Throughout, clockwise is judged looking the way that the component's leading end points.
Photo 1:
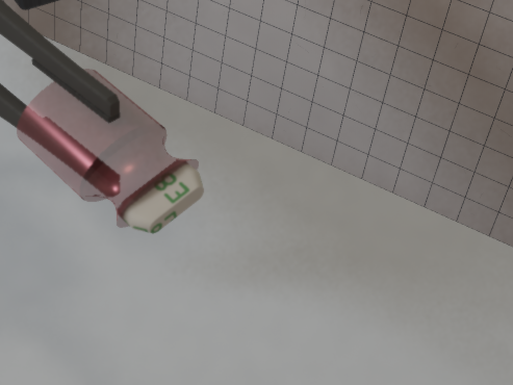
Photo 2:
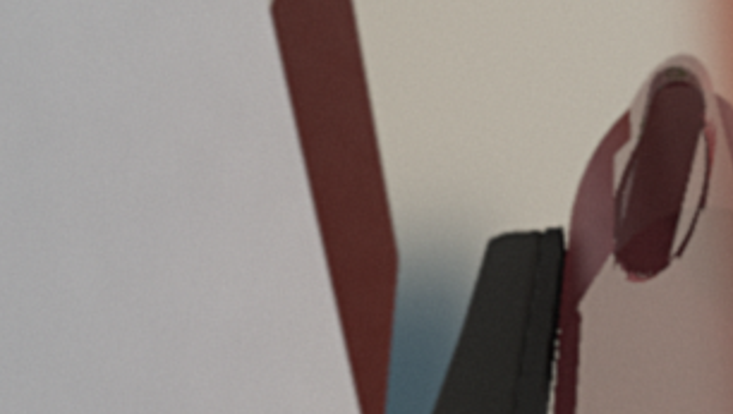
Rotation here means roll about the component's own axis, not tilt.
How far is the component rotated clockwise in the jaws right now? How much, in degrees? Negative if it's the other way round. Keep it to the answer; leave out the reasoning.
+15.7
